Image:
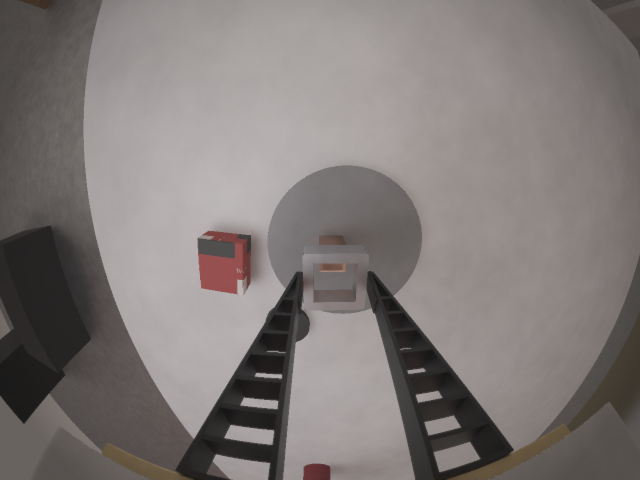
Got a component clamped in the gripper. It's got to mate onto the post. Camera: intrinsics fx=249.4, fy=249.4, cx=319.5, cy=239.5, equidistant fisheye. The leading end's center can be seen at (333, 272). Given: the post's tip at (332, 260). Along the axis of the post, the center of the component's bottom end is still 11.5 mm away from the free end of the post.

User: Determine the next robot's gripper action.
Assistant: It's lined up and straight, so push it straight on.
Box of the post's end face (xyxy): [322, 251, 343, 270]
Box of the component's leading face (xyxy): [304, 244, 364, 297]
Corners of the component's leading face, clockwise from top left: (304, 244), (364, 244), (360, 296), (305, 297)
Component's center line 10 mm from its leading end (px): (334, 280)
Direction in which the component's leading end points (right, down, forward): [-0.01, -0.30, 0.95]
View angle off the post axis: 22°
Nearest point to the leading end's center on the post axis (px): (333, 269)
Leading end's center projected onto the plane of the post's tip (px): (332, 263)
